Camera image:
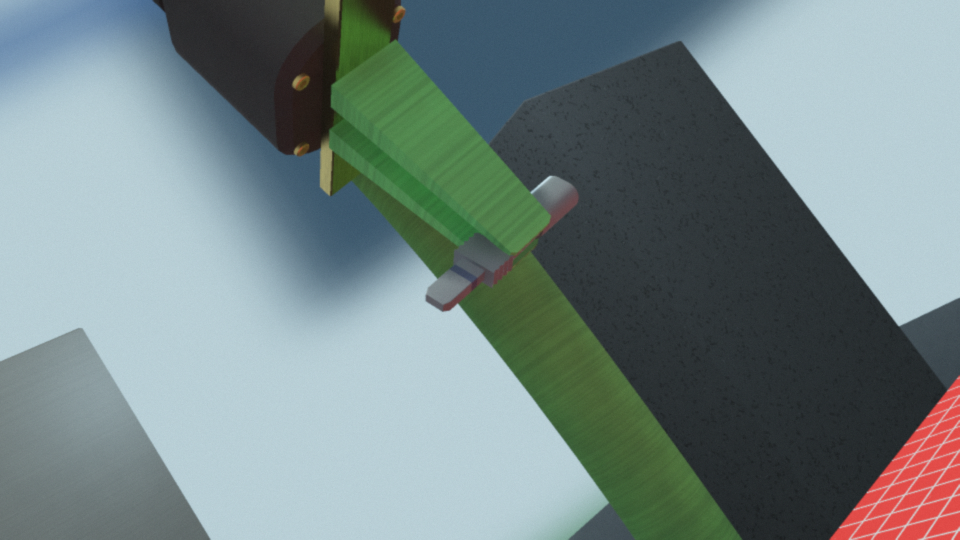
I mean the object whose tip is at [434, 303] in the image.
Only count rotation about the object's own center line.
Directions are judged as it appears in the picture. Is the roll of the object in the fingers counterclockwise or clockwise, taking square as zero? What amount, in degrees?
counterclockwise, 18°
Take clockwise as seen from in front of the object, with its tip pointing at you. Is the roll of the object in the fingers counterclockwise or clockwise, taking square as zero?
counterclockwise
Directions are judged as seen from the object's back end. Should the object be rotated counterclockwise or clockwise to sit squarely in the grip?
counterclockwise
